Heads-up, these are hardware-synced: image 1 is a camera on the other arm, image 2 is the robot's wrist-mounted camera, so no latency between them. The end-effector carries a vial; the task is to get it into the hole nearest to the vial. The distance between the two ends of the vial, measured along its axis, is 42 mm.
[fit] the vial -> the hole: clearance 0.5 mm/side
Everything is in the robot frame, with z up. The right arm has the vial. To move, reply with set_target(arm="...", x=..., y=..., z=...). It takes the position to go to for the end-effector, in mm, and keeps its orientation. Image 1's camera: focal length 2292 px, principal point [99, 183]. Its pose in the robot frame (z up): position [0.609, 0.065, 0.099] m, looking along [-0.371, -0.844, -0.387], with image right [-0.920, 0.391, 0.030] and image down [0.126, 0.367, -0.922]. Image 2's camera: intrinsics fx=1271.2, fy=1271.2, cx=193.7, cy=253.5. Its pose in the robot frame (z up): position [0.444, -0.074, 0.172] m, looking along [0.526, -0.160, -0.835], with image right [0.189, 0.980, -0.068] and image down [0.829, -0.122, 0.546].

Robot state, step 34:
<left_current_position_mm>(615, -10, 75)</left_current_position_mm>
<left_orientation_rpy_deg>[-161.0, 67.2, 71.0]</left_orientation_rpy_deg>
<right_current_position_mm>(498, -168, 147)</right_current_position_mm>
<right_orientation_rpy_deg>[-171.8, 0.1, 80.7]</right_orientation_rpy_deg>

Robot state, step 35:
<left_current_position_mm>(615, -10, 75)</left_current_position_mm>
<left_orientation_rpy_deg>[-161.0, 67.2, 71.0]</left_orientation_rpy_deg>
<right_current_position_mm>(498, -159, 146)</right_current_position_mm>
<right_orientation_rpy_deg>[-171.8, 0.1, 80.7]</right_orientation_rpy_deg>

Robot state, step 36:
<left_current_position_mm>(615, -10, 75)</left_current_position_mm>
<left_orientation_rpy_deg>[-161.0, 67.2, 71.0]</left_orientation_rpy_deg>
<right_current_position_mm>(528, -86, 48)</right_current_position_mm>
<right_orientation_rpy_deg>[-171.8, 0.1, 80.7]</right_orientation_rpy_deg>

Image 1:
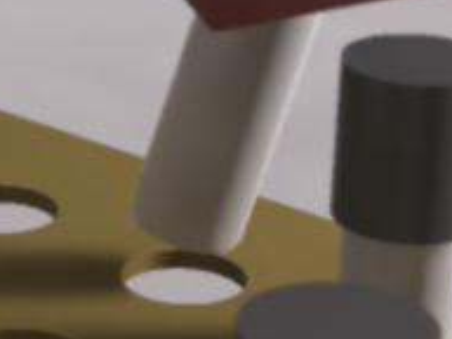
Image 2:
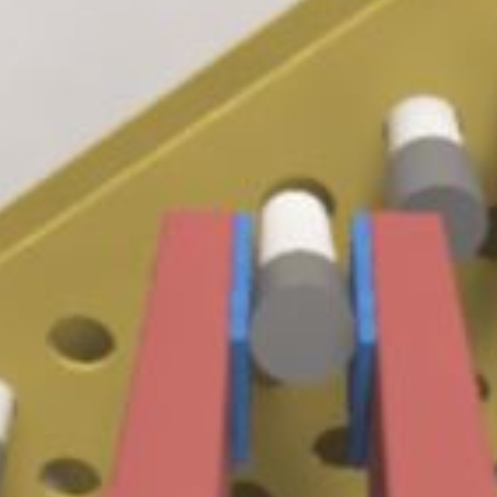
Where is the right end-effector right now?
(528, -86, 48)
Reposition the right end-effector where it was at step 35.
set_target(arm="right", x=498, y=-159, z=146)
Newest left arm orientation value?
[-161.0, 67.2, 71.0]
